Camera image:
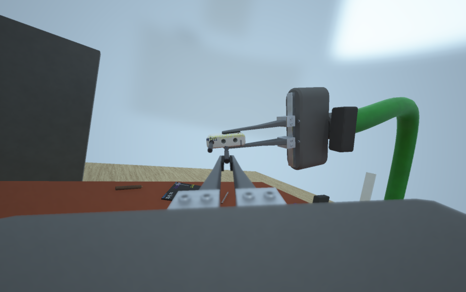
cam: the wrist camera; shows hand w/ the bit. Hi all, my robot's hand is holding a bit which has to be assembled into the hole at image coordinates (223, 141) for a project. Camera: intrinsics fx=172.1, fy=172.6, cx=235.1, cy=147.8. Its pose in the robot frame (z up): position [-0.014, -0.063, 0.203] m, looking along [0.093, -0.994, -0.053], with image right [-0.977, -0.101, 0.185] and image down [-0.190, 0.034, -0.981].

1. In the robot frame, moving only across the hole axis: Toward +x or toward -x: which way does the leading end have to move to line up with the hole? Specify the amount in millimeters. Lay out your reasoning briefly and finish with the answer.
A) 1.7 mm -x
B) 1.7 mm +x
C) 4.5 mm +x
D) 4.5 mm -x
Move to the right ≈ -3.6 mm, along [-0.96, -0.20, 0.20]
Move toward the bottom of the picture ≈ -6.1 mm, along [-0.17, -0.16, -0.97]
x: -3.6 × -0.96 + -6.1 × -0.17 = 4.5 mm
Final answer: C
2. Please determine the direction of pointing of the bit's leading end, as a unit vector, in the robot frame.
[0.18, -0.98, 0.12]
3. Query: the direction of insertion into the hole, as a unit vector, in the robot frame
[0.23, -0.97, 0.12]
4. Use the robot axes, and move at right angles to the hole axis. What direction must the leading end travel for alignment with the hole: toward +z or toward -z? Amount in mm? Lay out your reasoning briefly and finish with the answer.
Move to the right ≈ -3.6 mm, along [-0.96, -0.20, 0.20]
Move toward the bottom of the picture ≈ -6.1 mm, along [-0.17, -0.16, -0.97]
z: -3.6 × 0.2 + -6.1 × -0.97 = 5.2 mm
Final answer: +z, 5.2 mm
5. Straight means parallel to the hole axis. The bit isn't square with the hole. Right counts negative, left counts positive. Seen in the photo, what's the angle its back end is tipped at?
3°
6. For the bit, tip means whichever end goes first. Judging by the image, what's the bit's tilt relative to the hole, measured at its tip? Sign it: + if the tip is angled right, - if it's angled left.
3°
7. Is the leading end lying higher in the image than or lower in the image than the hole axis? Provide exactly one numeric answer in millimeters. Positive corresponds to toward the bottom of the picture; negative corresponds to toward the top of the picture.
6.1
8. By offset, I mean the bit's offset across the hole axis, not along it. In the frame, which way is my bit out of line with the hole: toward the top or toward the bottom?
bottom
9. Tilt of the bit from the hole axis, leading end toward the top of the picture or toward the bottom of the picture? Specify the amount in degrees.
0 degrees
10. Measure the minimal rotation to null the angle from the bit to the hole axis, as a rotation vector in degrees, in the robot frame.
[0, 0, 3]
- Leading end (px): (226, 147)
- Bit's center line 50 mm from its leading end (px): (226, 155)
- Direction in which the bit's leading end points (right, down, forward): [-0.06, -0.19, 0.98]
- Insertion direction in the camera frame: [-0.10, -0.19, 0.98]
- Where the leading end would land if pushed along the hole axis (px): (226, 145)
